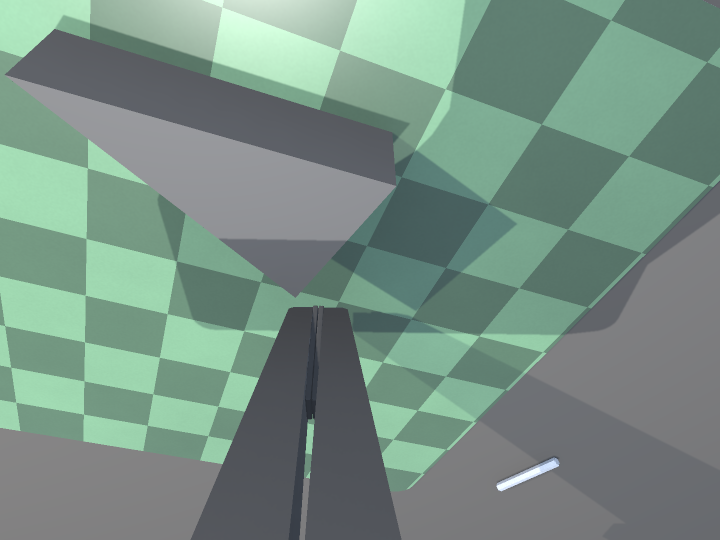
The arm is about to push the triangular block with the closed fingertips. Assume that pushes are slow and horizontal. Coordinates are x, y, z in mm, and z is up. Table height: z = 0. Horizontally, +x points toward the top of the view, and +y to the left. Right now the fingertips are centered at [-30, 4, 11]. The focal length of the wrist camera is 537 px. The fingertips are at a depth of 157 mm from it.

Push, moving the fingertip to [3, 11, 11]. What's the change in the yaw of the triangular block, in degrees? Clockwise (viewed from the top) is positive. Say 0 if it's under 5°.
0
